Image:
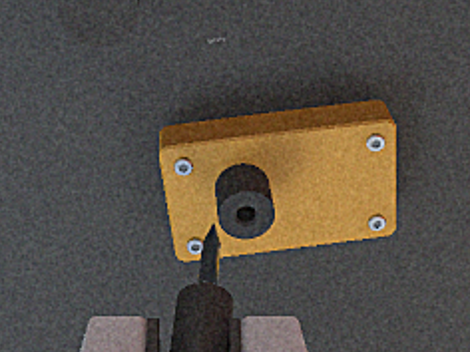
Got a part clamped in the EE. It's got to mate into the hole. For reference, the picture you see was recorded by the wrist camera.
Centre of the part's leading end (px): (213,224)
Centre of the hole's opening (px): (246,215)
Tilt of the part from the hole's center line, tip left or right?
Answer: Right
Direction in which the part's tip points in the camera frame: [0.09, -0.68, 0.73]
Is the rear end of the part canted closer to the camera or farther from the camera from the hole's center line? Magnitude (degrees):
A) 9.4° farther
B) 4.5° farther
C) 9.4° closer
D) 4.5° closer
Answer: A
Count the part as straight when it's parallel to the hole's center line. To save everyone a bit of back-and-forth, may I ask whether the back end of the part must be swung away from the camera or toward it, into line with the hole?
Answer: Toward
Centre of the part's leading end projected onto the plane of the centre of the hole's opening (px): (204,134)
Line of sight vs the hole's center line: 34.0°
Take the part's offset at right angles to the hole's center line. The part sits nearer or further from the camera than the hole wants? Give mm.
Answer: Nearer, 22.8 mm.
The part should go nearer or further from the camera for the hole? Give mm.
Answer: Further, 22.8 mm.
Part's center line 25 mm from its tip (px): (202,330)
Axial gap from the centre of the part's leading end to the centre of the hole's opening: 35.4 mm
